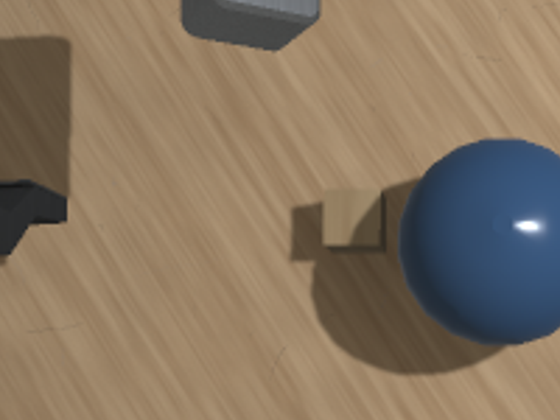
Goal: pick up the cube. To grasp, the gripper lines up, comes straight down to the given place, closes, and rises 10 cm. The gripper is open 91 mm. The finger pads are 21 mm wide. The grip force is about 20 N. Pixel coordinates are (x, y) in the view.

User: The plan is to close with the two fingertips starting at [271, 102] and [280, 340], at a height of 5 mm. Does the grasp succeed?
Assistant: No
